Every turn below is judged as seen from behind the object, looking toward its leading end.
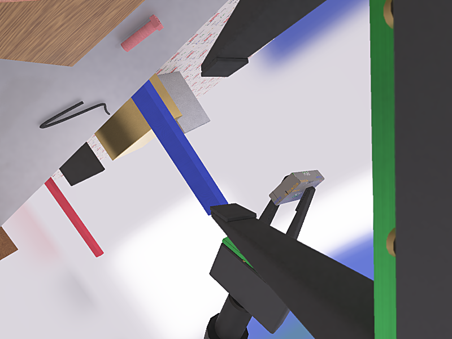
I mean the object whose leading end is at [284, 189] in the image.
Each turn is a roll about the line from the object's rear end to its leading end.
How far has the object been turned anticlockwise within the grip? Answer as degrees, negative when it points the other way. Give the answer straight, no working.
19
